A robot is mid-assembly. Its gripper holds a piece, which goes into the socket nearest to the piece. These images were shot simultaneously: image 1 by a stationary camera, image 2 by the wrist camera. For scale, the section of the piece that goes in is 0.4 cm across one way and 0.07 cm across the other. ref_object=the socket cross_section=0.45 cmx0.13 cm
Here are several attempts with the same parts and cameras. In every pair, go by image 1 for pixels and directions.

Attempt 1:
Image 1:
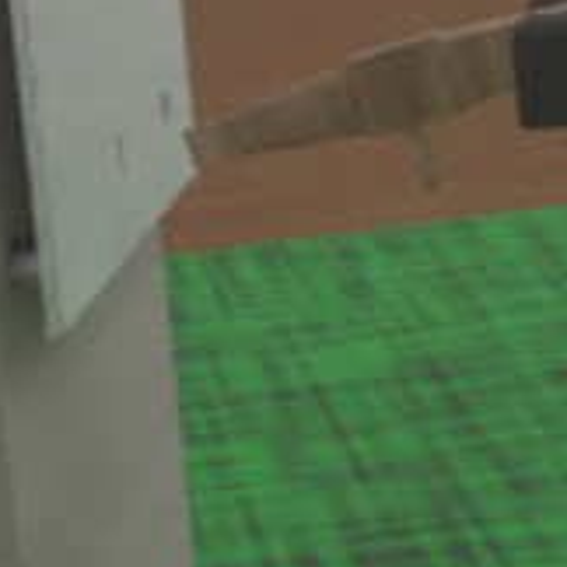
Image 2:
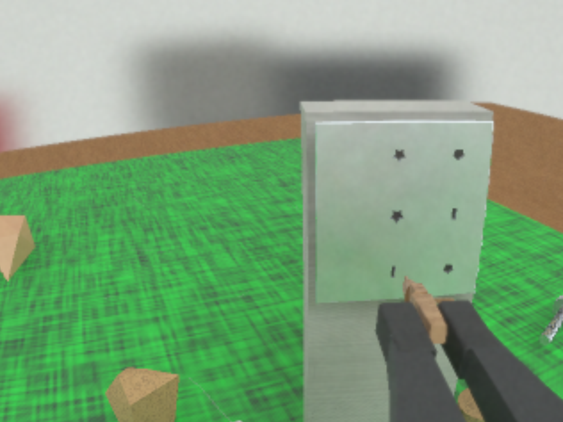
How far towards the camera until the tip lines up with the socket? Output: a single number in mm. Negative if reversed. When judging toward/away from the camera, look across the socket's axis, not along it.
+3
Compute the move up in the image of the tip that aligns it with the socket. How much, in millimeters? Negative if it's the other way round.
0
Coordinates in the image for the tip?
[189, 148]
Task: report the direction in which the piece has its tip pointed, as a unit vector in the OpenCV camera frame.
[-0.87, 0.27, 0.41]

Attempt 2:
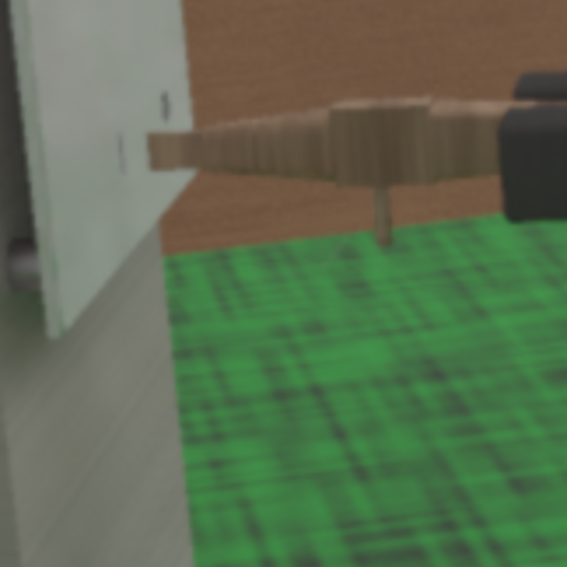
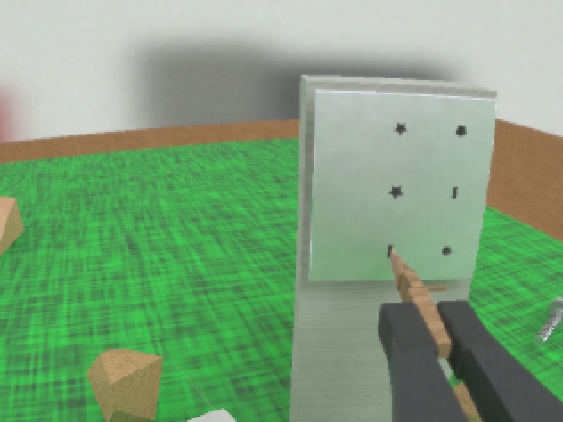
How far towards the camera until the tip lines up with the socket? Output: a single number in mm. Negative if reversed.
0
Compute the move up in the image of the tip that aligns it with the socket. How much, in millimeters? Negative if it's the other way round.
0
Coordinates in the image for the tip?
[148, 151]
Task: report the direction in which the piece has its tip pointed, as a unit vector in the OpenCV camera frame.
[-0.97, 0.05, 0.25]

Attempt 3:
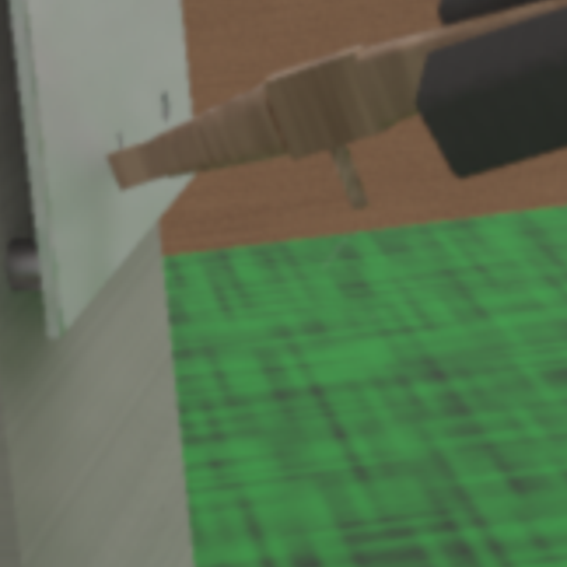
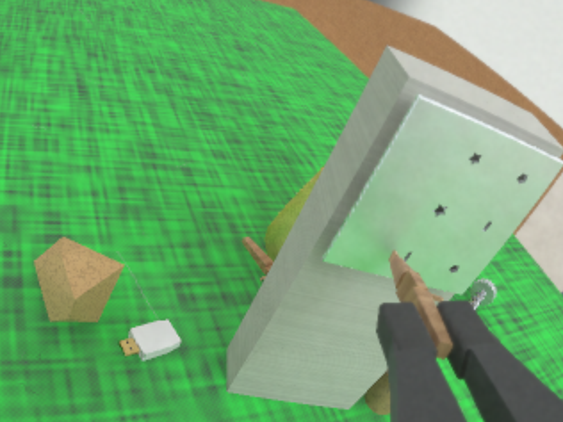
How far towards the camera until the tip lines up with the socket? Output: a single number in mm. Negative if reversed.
-6
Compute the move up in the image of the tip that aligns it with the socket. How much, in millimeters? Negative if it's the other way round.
+2
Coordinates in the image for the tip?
[114, 172]
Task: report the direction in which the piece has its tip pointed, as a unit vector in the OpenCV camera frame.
[-0.85, 0.29, 0.44]
